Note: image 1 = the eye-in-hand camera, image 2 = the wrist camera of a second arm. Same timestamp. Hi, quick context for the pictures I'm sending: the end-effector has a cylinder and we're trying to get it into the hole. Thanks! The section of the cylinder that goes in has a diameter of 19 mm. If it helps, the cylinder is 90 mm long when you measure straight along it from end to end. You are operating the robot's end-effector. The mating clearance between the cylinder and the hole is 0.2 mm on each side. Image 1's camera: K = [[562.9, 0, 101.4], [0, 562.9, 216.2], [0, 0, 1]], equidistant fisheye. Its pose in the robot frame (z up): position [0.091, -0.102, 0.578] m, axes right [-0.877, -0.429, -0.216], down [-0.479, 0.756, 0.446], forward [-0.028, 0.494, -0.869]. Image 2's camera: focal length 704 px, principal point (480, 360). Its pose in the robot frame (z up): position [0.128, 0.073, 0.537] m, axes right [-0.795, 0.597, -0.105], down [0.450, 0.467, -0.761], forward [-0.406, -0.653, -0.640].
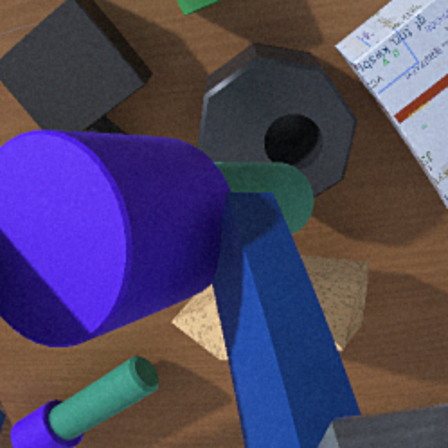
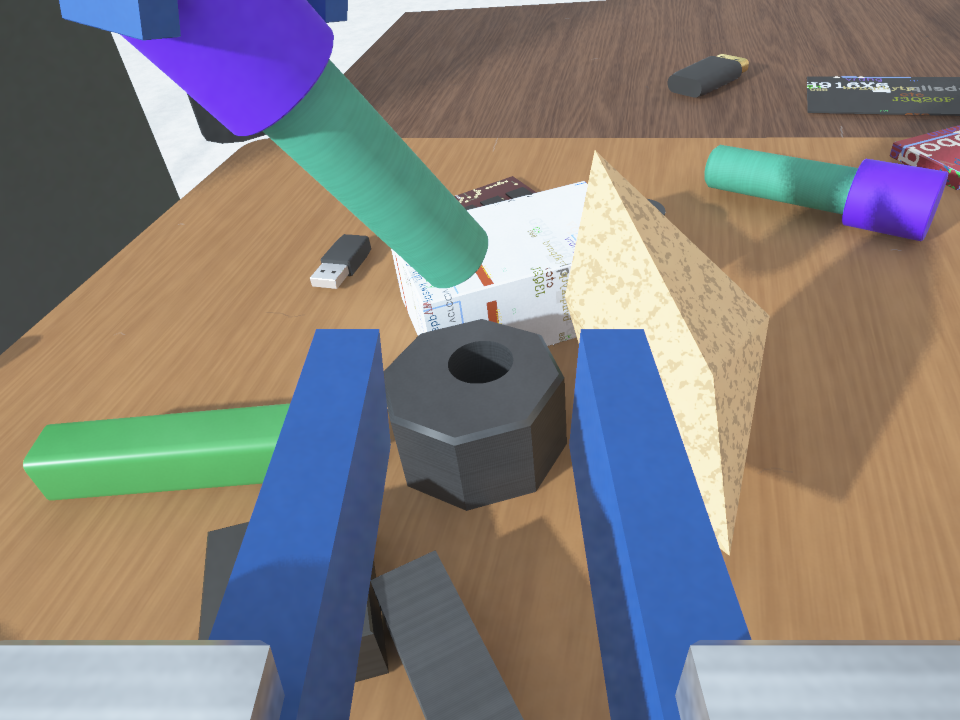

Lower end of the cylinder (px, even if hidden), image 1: (280, 199)
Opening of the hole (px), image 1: (293, 142)
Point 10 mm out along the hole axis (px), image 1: (296, 153)
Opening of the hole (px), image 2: (480, 361)
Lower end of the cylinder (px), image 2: (460, 260)
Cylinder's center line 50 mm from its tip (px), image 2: (320, 120)
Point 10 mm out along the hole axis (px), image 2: (476, 334)
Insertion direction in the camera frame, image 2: [0.10, 0.76, 0.64]
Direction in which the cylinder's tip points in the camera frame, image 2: [0.54, 0.46, 0.71]
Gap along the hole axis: 39.6 mm
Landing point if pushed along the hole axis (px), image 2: (477, 378)
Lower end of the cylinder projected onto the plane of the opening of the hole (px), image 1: (271, 148)
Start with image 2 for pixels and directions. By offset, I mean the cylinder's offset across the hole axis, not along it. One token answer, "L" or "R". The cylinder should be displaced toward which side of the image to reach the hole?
R
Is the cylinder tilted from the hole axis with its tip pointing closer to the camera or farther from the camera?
Farther
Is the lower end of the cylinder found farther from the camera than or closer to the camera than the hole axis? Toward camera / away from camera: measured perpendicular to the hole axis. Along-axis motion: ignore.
Closer
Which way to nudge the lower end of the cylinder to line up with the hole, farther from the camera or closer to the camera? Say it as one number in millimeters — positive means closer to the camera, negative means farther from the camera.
-7.2
